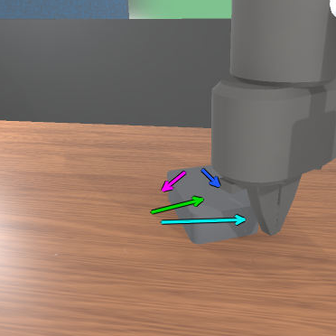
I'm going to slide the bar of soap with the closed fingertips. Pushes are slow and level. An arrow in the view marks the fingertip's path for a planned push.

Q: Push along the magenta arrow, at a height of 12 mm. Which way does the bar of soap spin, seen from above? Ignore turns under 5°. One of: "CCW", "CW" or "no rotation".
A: CCW

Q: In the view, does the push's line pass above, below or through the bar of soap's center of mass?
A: Above it

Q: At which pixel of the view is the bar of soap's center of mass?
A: [209, 199]

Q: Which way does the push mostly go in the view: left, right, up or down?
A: left

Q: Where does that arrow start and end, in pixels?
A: From [184, 172] to [163, 189]
